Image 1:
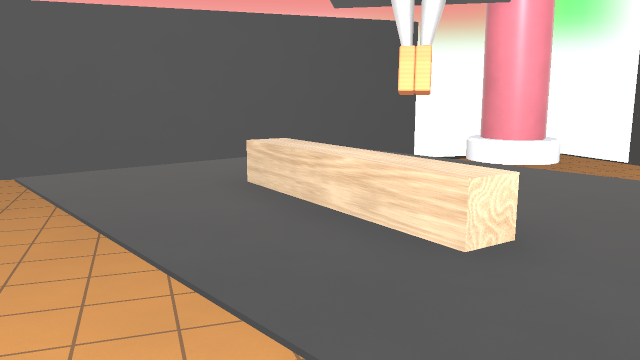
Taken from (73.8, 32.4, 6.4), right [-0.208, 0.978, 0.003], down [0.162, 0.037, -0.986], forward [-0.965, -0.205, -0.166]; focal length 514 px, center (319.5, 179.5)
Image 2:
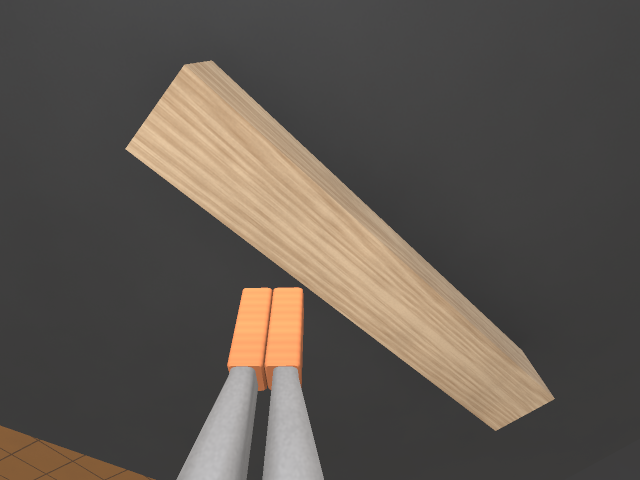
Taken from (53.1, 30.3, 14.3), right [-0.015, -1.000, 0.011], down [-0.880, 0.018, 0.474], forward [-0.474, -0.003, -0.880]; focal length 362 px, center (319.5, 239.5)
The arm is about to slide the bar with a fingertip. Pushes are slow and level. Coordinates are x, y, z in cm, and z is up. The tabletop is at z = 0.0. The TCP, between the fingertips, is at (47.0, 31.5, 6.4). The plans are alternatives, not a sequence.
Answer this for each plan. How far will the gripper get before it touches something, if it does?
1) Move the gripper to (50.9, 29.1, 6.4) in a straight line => All the way
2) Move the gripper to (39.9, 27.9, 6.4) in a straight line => All the way
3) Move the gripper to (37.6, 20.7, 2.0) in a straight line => About 11.0 cm
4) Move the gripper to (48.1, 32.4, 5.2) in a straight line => All the way
